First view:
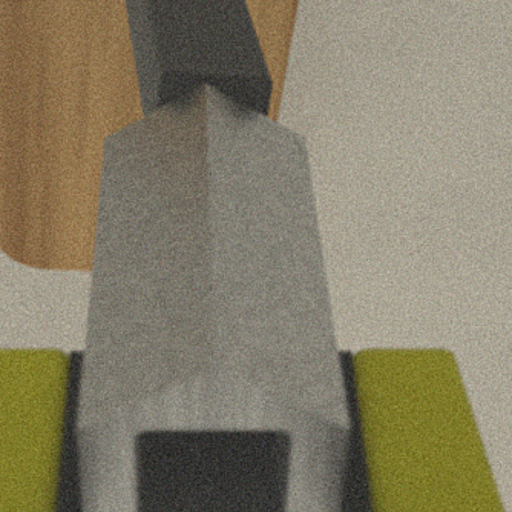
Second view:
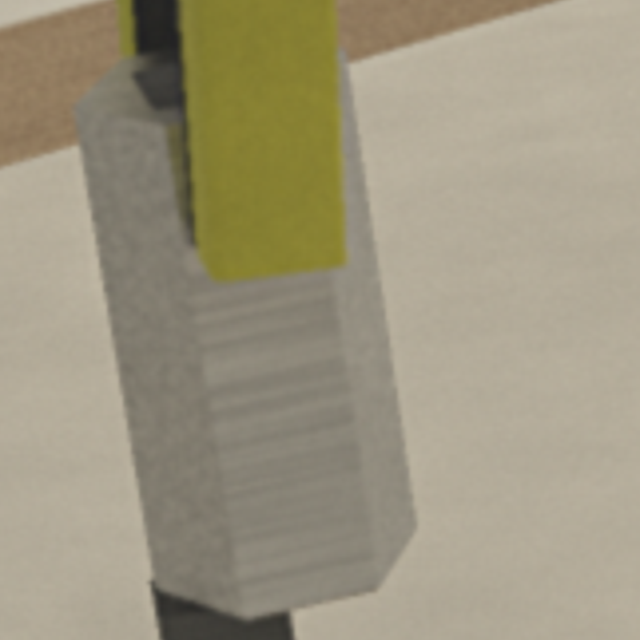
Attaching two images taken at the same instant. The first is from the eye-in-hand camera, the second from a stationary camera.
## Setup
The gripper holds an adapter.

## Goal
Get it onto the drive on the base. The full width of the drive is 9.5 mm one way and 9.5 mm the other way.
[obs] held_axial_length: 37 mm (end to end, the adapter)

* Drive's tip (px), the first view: (211, 126)
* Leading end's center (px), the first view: (204, 187)
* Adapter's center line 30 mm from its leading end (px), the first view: (210, 411)
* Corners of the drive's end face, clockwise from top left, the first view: (161, 70), (274, 77), (257, 178), (150, 173)
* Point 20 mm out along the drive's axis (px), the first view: (243, 259)
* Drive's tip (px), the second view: (217, 586)
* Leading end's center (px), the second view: (287, 561)
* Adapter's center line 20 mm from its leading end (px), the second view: (246, 307)
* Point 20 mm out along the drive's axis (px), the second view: (172, 324)
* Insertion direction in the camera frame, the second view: [0.15, 0.97, 0.20]
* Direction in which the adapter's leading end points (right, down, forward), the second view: [0.14, 0.94, 0.30]
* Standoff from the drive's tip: 0.9 mm
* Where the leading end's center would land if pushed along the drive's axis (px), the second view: (289, 573)
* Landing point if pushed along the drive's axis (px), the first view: (202, 181)
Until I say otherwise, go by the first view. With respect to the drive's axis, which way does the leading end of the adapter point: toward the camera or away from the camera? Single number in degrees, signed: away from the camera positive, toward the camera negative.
1.6
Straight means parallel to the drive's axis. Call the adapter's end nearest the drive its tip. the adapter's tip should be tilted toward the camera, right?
yes
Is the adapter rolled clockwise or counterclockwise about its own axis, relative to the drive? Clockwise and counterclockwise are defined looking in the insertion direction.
Counterclockwise
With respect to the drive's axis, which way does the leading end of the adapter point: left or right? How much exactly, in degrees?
Right, 5.5 degrees
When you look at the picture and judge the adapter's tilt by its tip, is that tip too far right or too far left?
The tip is too far right.
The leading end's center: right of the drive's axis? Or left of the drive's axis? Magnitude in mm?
Left, 1.7 mm
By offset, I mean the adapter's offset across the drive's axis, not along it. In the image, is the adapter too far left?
Yes
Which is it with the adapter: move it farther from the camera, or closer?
Move it closer to the camera, 5.0 mm.
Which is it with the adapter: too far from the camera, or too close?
Too far from the camera, 5.0 mm.
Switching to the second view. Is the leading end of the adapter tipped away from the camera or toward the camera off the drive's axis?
Away
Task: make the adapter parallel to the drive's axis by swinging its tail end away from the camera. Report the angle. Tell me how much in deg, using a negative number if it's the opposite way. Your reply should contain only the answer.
5.7
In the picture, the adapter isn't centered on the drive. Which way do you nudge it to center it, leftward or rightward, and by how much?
Leftward, 5.3 mm
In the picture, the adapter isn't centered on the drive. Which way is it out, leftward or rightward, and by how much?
Rightward, 5.3 mm
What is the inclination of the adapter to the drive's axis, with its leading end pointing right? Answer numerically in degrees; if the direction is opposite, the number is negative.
-0.4
